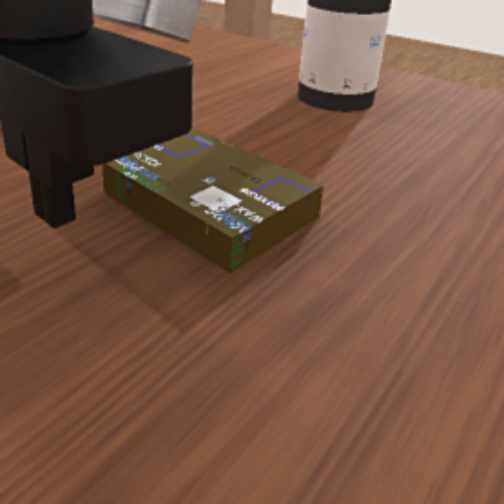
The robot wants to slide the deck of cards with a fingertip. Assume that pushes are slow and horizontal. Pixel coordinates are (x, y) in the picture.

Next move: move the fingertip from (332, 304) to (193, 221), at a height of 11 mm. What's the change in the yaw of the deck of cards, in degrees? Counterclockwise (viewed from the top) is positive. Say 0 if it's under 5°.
-21
